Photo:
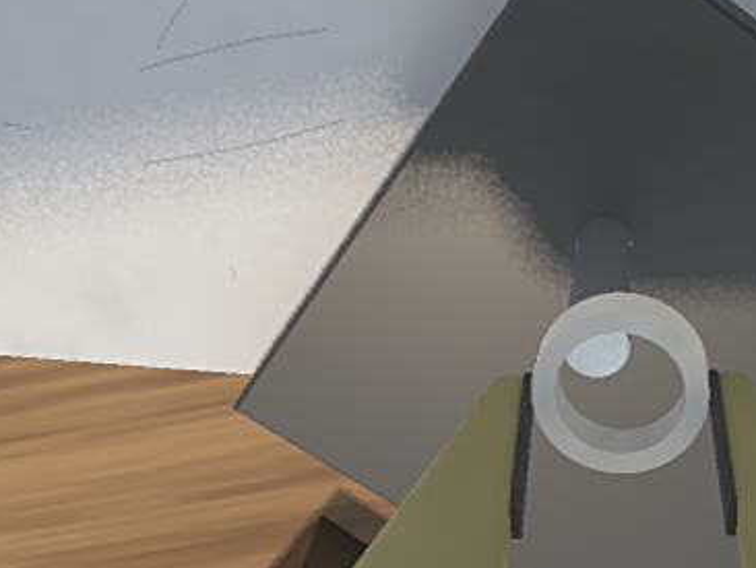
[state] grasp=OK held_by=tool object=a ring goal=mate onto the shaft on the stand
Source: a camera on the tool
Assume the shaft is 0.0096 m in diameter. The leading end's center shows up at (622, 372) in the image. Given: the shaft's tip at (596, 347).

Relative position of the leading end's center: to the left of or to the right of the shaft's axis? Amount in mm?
right, 4.0 mm

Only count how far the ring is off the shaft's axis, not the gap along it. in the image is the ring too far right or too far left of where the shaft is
too far right

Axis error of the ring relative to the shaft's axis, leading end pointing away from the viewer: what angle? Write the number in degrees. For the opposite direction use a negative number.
4.2

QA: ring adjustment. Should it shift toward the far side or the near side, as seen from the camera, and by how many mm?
Near side, 3.2 mm

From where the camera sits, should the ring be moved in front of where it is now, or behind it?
in front
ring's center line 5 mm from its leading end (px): (620, 386)
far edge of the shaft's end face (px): (594, 376)
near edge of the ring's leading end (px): (627, 292)
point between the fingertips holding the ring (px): (620, 385)
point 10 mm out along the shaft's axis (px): (593, 380)
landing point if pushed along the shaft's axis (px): (622, 368)
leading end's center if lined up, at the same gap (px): (595, 351)
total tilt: 4.6°
